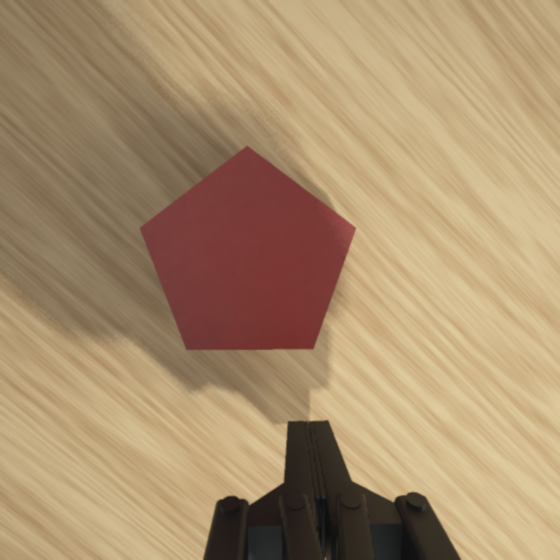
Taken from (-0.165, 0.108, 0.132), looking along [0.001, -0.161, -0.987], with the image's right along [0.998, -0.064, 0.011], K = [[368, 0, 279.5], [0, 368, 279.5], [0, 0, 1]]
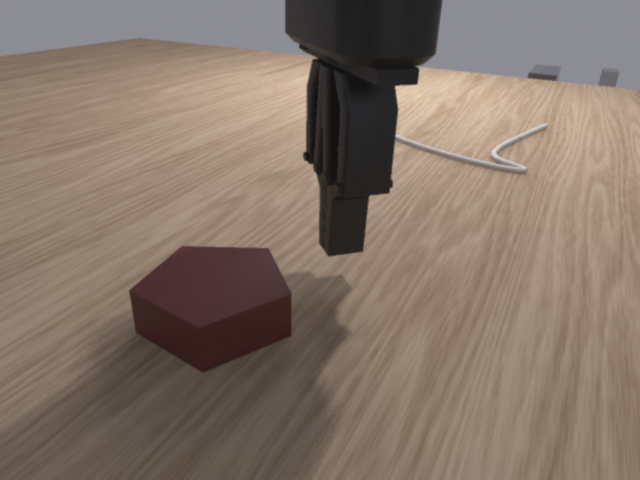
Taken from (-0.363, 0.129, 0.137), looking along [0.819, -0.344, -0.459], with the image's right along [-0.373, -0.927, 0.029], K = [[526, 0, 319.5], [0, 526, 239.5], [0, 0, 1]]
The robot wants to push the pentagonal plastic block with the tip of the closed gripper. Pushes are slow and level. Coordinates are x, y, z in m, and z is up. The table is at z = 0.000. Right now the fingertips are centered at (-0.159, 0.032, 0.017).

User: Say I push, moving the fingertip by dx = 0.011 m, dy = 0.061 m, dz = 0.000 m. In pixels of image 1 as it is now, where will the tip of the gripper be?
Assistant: (333, 266)

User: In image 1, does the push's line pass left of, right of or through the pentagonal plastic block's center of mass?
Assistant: Right of it

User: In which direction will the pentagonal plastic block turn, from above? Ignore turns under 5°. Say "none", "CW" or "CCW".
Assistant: CCW

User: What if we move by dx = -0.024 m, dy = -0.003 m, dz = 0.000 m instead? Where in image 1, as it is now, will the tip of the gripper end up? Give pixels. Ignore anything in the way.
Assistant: (238, 457)

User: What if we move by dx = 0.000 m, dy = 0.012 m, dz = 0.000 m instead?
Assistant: (306, 412)
